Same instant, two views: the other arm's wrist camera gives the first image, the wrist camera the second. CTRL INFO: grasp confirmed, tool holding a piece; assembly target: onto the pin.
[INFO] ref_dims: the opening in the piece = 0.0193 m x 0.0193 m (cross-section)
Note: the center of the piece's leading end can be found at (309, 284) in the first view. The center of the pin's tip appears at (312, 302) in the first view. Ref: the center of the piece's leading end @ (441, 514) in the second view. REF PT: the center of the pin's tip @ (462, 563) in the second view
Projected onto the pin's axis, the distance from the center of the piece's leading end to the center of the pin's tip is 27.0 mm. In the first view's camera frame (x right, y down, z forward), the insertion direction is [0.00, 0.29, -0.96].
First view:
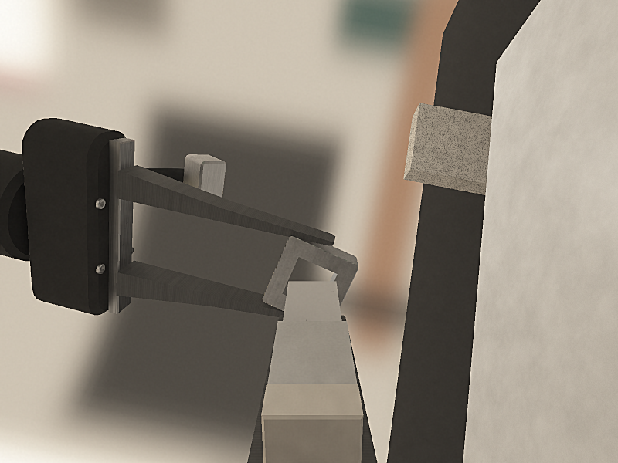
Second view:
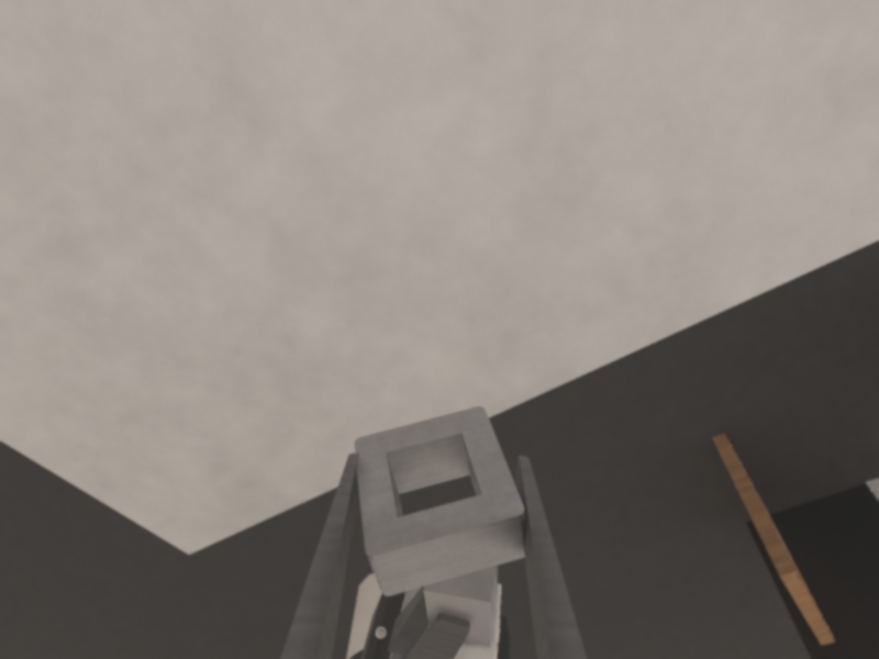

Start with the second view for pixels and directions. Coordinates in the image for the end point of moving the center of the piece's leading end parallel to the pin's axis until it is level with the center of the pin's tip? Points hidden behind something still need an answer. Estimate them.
(446, 565)
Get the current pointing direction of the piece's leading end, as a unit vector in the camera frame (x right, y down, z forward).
[0.15, 0.80, 0.58]
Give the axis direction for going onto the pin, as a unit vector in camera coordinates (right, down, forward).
[0.04, 0.75, 0.65]
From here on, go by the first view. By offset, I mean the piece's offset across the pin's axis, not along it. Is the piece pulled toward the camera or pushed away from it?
pushed
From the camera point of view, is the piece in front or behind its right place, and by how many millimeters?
Behind, 4.4 mm
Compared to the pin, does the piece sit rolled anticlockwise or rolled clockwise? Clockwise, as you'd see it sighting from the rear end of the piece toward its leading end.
anticlockwise
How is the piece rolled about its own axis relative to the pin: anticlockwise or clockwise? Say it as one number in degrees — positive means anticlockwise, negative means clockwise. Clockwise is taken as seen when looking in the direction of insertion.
23.5
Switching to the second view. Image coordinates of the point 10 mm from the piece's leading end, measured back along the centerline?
(435, 488)
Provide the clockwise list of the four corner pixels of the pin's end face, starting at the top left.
(437, 528), (498, 538), (490, 602), (423, 590)
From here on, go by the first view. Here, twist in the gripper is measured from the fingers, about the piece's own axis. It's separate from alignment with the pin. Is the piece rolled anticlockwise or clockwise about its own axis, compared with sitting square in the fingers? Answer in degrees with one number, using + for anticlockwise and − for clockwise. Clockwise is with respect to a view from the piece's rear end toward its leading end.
12.5
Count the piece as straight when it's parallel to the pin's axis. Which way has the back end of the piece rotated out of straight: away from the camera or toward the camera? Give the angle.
Away from the camera, 6.9°
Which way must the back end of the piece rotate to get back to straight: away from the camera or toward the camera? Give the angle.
Toward the camera, 6.9°
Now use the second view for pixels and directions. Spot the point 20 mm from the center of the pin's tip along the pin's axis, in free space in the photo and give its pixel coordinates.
(460, 526)
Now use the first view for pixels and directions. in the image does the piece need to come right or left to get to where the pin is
right
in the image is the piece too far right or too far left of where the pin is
too far left
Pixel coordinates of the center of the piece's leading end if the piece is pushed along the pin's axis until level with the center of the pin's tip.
(309, 313)
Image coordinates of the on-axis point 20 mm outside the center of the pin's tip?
(312, 281)
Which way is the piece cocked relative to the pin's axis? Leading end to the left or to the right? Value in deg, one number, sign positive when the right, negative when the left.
-3.8
